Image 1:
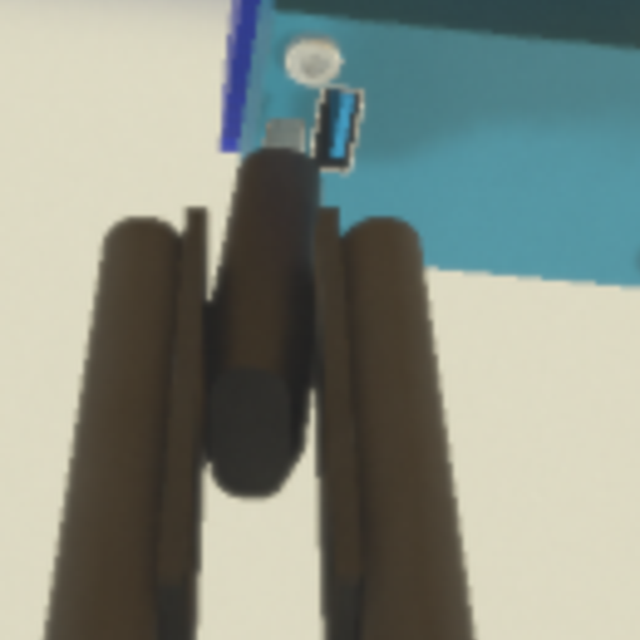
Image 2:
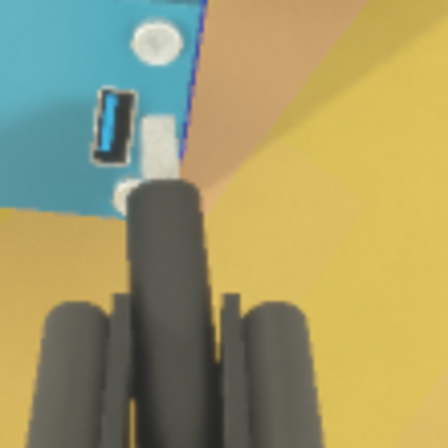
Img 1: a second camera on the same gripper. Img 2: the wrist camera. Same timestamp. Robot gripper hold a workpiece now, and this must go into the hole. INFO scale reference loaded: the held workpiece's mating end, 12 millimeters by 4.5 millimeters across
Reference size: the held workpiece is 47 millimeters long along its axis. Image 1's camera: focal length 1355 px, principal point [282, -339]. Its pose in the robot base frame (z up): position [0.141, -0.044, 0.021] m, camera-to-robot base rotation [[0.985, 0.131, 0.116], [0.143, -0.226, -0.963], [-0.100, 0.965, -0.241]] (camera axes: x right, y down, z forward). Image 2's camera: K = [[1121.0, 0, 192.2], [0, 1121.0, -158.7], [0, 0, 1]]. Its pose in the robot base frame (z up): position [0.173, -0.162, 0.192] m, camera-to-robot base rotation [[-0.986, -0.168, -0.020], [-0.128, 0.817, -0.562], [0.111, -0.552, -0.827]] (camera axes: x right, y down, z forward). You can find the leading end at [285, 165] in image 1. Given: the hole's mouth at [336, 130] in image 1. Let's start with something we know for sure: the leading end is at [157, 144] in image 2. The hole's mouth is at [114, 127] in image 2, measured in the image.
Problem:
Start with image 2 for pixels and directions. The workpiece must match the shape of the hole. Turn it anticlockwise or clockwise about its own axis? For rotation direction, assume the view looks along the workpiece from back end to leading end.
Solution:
clockwise
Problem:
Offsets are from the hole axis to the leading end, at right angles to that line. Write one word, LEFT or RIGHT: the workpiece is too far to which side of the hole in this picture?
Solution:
RIGHT
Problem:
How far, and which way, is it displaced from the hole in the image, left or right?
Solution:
6.2 mm right
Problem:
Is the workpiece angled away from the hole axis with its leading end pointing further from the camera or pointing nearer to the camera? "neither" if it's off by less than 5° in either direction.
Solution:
nearer
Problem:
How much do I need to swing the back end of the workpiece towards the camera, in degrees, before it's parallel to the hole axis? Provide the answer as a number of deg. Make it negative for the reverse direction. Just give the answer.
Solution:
14.0
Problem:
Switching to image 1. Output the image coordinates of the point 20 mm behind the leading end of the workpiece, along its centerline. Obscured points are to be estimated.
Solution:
[273, 257]
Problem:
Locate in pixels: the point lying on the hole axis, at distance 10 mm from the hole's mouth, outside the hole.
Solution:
[340, 188]
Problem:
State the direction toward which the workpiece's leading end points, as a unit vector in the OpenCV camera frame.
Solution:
[0.07, -0.12, 0.99]
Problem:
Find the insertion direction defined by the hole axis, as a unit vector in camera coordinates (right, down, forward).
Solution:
[-0.01, -0.36, 0.93]
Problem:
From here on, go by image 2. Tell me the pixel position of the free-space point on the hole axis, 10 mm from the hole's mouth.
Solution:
[110, 171]
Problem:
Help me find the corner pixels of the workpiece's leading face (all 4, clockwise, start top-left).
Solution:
[140, 115], [174, 114], [173, 171], [141, 173]
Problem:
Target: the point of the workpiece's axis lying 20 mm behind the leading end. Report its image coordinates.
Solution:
[167, 272]
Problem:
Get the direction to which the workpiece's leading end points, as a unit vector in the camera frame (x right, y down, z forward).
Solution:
[-0.09, -0.58, 0.81]
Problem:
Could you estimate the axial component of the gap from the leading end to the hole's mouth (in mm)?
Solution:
5.1
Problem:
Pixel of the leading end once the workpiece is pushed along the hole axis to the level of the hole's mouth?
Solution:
[158, 122]
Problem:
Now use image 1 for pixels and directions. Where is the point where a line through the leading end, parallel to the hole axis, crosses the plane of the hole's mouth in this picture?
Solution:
[285, 135]
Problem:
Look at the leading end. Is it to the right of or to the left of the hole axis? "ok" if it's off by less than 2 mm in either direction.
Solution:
left
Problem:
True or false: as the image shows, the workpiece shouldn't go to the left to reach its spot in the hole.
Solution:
True
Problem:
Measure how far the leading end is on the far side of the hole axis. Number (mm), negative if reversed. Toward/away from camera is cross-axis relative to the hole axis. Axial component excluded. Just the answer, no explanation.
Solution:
0.6
